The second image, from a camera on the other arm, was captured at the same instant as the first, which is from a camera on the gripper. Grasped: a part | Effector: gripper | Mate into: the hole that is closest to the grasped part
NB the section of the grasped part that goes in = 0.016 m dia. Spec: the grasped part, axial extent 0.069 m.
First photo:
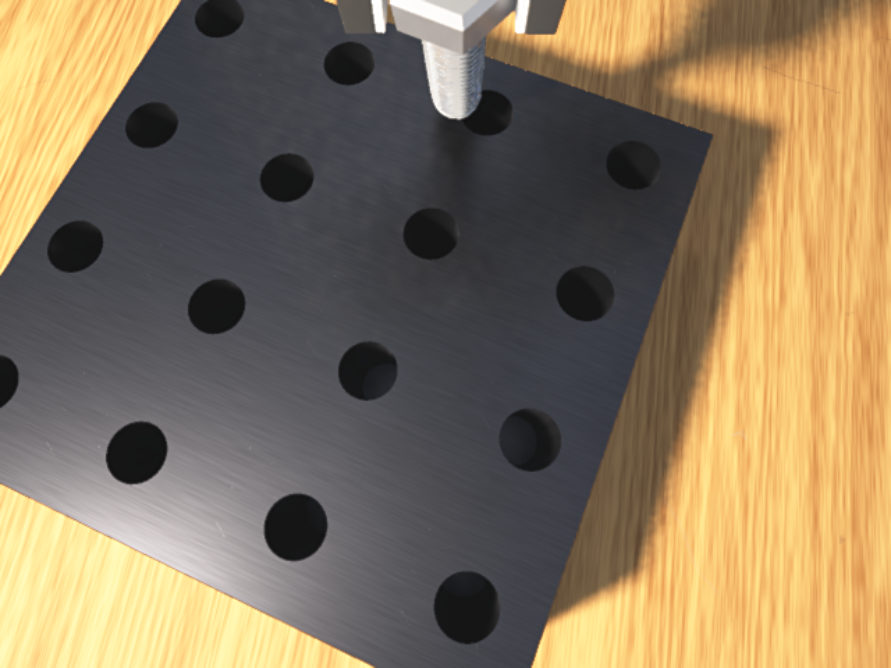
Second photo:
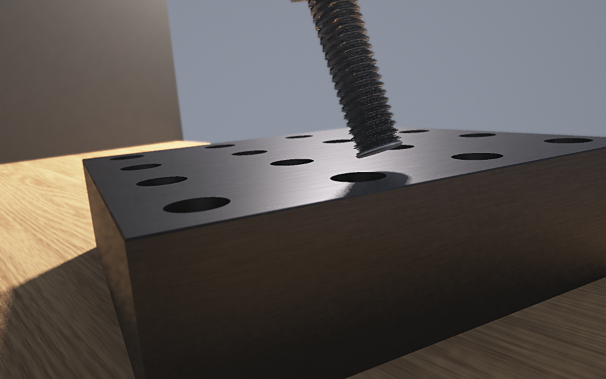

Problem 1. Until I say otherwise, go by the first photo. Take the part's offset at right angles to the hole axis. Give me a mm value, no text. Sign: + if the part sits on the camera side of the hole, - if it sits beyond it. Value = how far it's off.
-1
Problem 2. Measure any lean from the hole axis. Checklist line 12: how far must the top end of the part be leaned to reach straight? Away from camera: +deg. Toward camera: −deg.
19°
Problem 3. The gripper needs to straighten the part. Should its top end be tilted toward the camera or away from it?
away
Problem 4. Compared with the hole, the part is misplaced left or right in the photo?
Left
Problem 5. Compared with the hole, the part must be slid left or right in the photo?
Right
